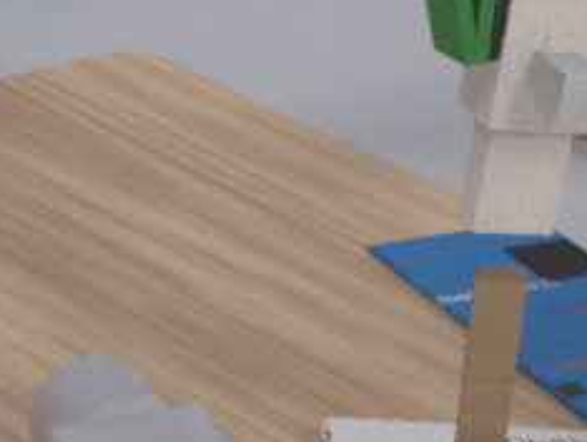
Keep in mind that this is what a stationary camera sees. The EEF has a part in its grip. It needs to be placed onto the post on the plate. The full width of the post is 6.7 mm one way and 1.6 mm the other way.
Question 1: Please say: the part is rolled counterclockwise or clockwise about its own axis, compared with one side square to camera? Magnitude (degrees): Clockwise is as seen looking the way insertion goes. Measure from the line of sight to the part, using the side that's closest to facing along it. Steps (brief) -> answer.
Across its lower end, its midline runs from (463,224) to (544,227)
Square to the camera, that would run from (460,218) to (547,234)
So it's rolled about 26° counterclockwise
=> 26° counterclockwise

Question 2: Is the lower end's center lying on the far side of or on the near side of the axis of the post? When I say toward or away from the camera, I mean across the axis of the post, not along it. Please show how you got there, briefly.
Lower end at (504,226), post at (501,268)
Gap along the axis ≈ 6.7 mm
Pushed straight on, it lands at (498,273)
Its miss has a component of 5.4 px to the near side
Scale that way ≈ 3.14 px/mm
Offset = 5.4 / 3.14 = 1.7 mm
=> Near side

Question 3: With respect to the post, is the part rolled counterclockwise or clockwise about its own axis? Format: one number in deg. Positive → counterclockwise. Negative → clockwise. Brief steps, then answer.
Across its lower end, its midline runs from (463,224) to (544,227)
Matched to the post, that would run from (461,220) to (547,231)
So it's rolled about 15° counterclockwise
=> 15

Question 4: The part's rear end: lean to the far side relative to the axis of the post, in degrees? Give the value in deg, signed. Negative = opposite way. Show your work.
If it were straight, the part would be seen about 67° from end-on
It's seen about 71° from end-on
Its rear end leans 71 - 67 = 4° to the far side, so its lower end points to the near side
=> 4
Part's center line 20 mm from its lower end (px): (532,78)
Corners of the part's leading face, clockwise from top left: (455,216), (534,219), (553,236), (472,233)
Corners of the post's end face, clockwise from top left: (478,265), (523,268), (524,271), (479,268)
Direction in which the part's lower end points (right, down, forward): [-0.15, 0.93, 0.33]
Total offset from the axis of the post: 1.8 mm
